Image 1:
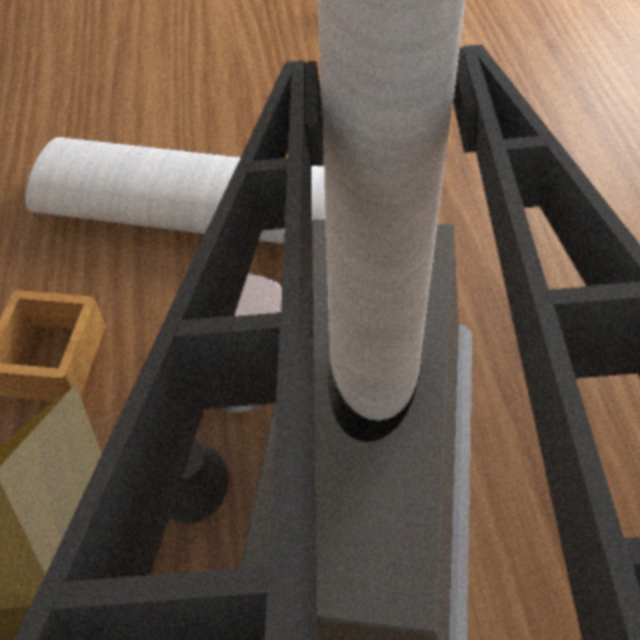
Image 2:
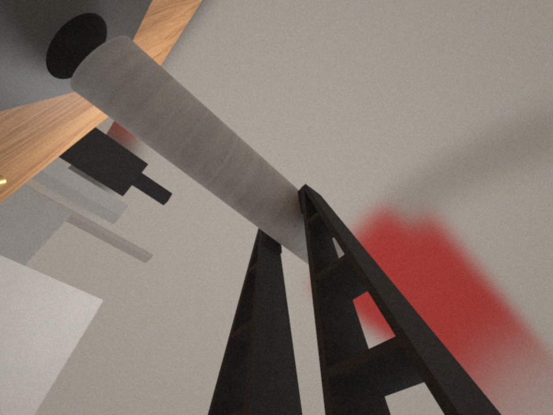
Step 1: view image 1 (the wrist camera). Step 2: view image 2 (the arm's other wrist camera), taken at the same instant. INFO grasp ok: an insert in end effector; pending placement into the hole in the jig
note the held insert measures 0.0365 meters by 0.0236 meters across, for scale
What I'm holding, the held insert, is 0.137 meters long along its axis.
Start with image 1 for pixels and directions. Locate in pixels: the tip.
[374, 350]

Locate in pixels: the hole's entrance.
[373, 371]

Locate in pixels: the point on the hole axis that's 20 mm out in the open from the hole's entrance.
[365, 332]

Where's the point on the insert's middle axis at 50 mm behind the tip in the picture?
[379, 238]

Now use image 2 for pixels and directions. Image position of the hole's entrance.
[80, 47]

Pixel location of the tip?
[103, 63]

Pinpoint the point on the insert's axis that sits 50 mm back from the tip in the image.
[215, 154]

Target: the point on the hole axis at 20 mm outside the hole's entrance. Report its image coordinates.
[138, 86]

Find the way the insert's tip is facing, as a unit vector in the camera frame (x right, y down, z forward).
[-0.70, -0.57, -0.42]

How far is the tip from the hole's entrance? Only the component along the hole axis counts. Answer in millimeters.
7 mm

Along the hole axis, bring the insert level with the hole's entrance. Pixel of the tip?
[82, 49]

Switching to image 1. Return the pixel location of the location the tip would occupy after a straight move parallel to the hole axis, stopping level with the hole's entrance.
[376, 363]

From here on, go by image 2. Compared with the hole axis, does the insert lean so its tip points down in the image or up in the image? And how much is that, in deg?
up, 7 degrees

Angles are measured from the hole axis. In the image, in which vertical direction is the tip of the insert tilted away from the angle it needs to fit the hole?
Up

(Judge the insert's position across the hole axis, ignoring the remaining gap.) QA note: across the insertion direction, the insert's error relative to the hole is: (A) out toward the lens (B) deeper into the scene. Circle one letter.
B

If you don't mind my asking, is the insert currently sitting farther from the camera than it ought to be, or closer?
farther

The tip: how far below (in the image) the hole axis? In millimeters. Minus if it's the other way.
0

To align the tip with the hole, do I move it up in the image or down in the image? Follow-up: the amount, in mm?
0 mm

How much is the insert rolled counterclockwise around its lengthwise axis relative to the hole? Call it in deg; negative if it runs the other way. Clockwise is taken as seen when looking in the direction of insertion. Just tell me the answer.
10

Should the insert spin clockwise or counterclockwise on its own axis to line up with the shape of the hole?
clockwise

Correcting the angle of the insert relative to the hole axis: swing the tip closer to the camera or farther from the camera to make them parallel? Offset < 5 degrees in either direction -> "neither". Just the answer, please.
neither
